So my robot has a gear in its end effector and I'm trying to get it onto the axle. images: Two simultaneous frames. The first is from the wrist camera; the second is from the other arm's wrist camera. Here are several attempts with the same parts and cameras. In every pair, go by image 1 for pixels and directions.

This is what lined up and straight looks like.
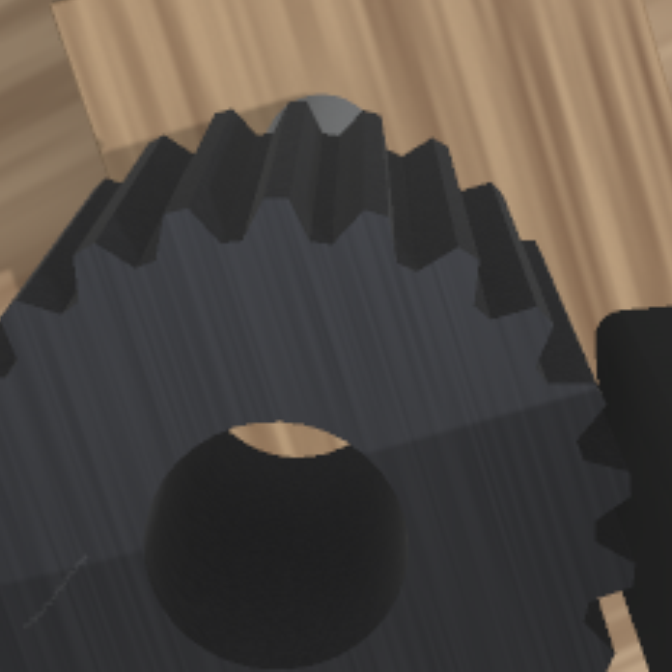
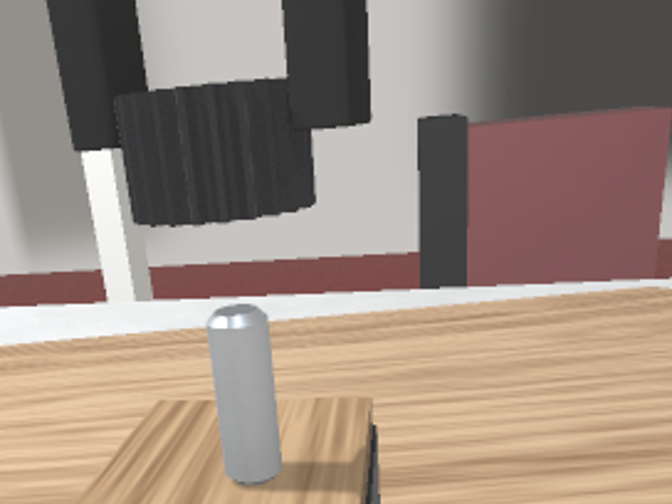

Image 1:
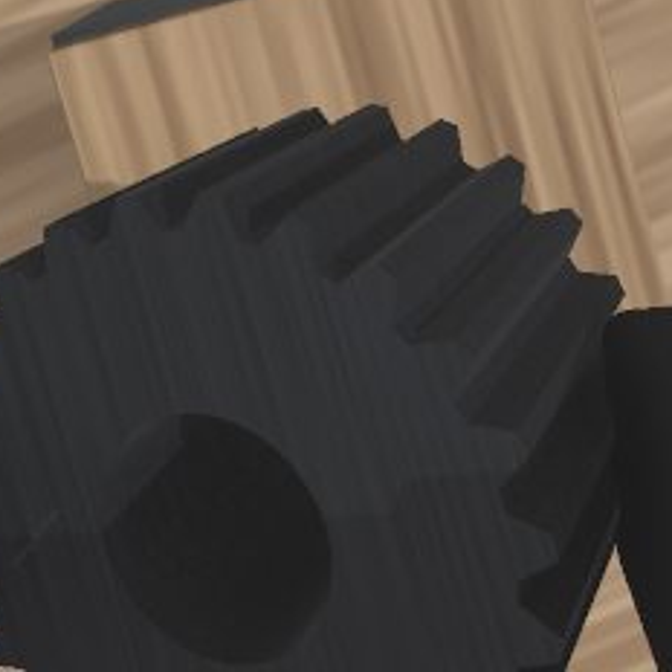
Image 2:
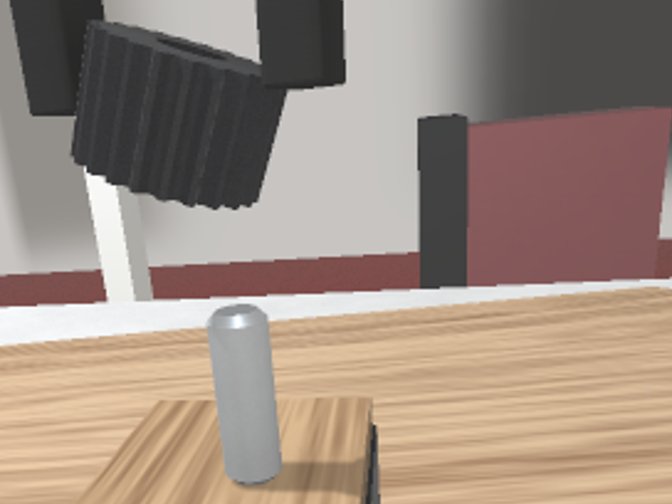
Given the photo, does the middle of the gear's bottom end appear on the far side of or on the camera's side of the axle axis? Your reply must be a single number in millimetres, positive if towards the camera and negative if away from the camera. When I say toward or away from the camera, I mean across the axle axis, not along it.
6.6
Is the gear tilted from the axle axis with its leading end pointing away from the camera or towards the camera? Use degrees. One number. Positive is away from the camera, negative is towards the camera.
-3
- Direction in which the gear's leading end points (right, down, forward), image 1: [0.39, -0.12, 0.91]

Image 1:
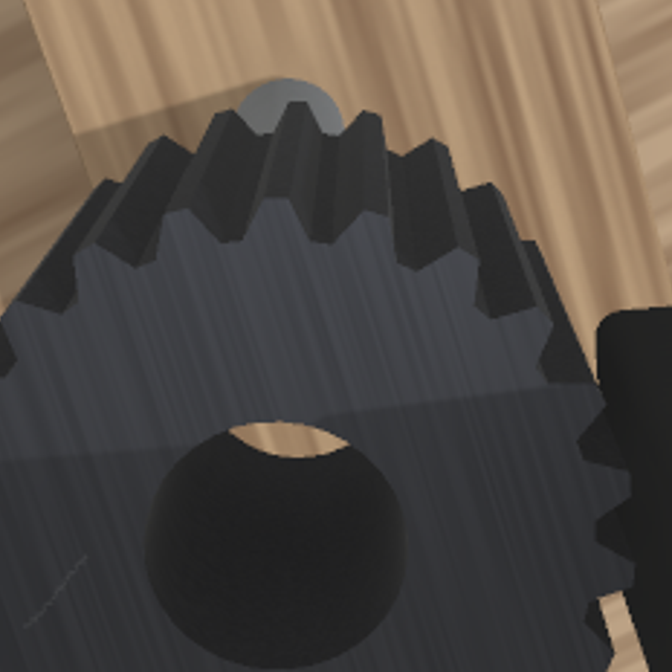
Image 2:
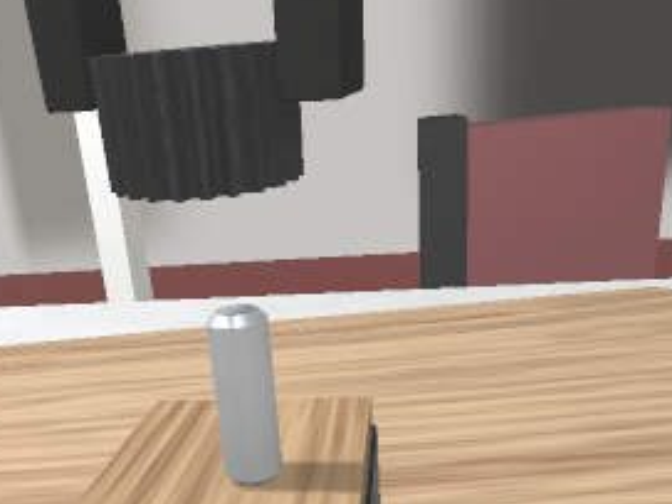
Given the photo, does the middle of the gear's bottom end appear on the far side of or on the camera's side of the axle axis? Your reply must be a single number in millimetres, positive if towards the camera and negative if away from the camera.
5.0
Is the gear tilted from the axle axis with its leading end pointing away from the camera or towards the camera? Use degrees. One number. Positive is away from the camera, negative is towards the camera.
5
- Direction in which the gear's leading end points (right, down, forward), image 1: [0.01, -0.13, 0.99]

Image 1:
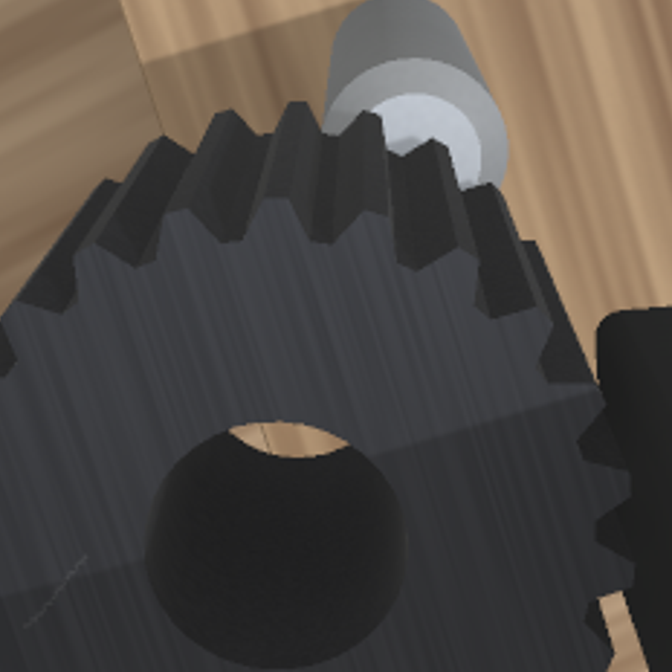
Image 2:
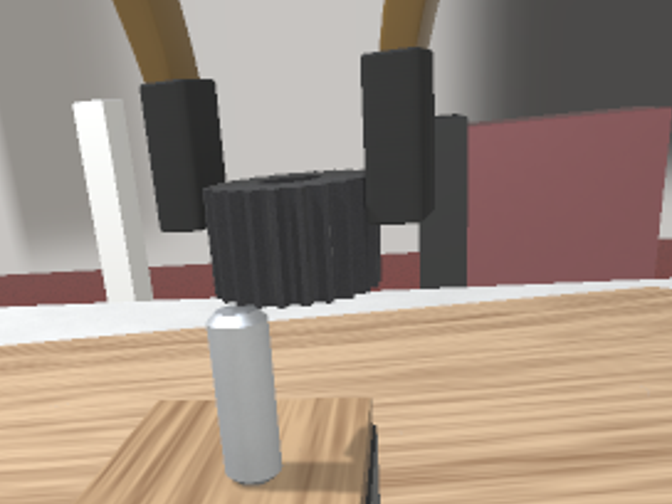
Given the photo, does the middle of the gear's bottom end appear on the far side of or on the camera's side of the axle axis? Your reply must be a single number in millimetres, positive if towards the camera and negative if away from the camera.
-13.6
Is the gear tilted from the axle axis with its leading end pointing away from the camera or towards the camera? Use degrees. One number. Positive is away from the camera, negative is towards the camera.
0
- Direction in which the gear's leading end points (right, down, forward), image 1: [0.01, -0.13, 0.99]
